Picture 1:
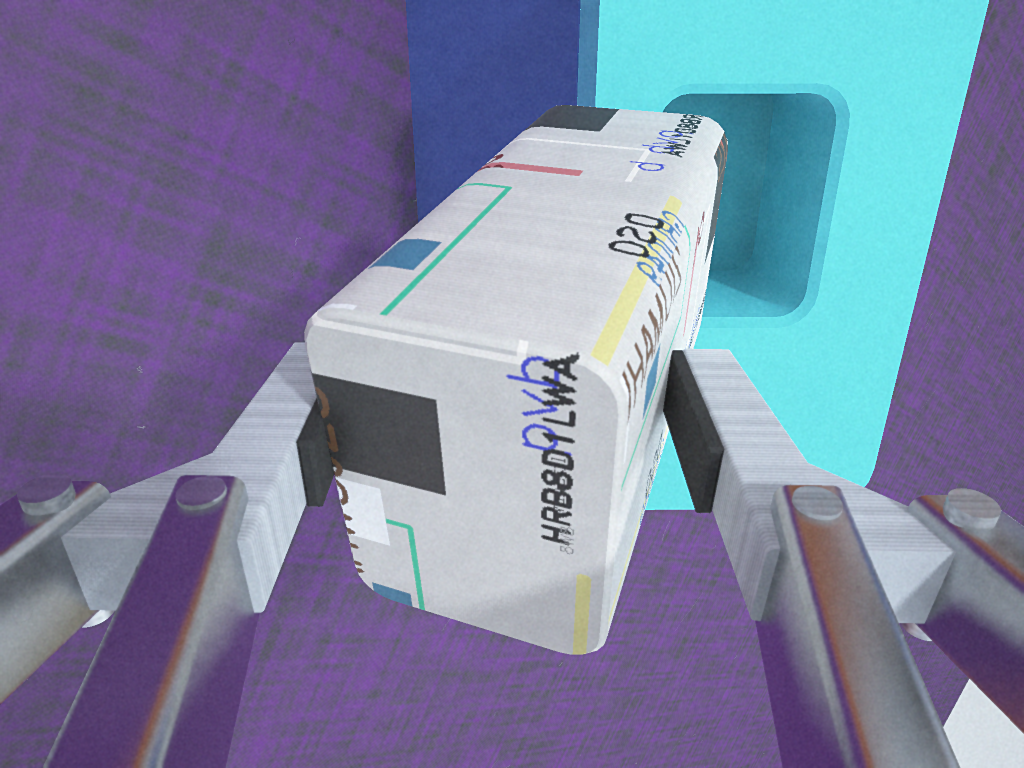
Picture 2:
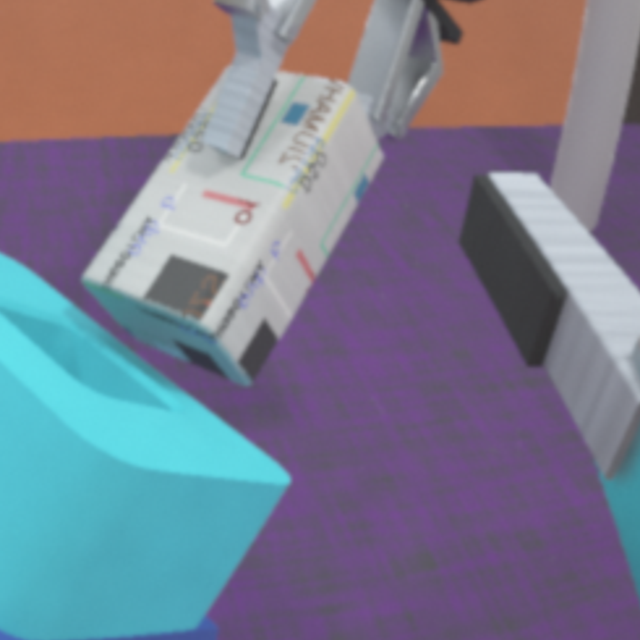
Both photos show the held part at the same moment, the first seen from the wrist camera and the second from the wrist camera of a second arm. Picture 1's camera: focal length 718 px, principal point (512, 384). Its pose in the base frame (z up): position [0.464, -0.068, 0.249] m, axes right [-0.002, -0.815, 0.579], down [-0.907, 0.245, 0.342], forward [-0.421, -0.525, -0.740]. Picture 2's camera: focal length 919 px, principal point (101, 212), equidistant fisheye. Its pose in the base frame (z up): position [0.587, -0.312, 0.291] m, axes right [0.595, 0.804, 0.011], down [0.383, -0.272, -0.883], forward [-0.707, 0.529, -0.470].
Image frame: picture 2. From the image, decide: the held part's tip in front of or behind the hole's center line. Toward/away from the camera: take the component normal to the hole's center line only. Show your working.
Picture 2: tip at (164, 333), hole at (83, 352)
Picture 1: tip at (622, 230), hole at (738, 214)
Let g be the gap along the axis, d the offset away from picture 2's camera, and s the offset to the right in picture 2
s ≈ 16.7 mm
In picture 2 it looks 15.6 mm out along the axis: 0.98 g + 0.22 d - 0.01 s = 15.6
In picture 1 it looks 15.7 mm across the axis (down is positive): 0.96 d - 0.29 s = 15.7
Solving: g = 11.3 mm, d = 21.4 mm
Final answer: behind
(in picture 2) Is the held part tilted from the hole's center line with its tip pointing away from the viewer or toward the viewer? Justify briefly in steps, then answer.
If it were straight, the held part would be seen about 81° from end-on
It's seen about 104° from end-on
Its back end leans 104 - 81 = 23° away from the viewer, so its tip points toward the viewer
Final answer: toward
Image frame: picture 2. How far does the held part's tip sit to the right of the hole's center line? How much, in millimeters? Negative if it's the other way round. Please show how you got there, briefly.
Tip at (164, 333), hole at (83, 352)
Gap along the axis ≈ 11.3 mm
Pushed straight in, it lands at (145, 367)
Its miss has a component of 61.8 px to the right
Scale that way ≈ 3.7 px/mm
Offset = 61.8 / 3.7 = 16.7 mm
Final answer: 16.7
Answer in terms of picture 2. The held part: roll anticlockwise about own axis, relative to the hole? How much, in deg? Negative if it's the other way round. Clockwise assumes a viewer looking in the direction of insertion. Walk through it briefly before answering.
Across its tip, its midline runs from (106, 309) to (230, 359)
Matched to the hole, that would run from (105, 308) to (230, 360)
So it's rolled about 1° clockwise
Final answer: -1
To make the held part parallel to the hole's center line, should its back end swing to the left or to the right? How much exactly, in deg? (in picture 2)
5° left
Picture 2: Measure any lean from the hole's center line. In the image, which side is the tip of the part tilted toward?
Left
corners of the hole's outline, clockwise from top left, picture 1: (662, 93), (845, 93), (804, 319), (644, 320)
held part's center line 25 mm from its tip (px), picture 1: (590, 285)
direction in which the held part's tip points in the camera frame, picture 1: [0.35, -0.56, 0.75]
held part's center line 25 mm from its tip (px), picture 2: (210, 261)
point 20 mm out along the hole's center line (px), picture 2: (119, 285)
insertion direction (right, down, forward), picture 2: [-0.47, 0.88, 0.08]
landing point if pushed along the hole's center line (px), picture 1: (615, 218)
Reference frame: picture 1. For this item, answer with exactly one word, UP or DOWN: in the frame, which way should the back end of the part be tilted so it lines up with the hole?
UP
